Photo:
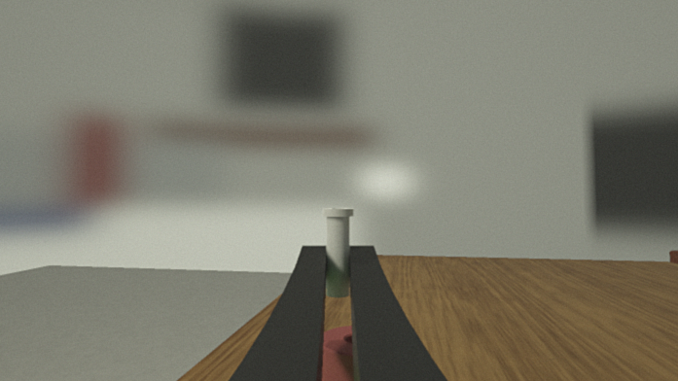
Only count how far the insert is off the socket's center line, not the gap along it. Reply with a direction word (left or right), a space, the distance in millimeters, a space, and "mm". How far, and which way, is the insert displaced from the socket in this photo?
left 5.6 mm

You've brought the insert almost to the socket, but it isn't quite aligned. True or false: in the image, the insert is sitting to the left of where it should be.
True
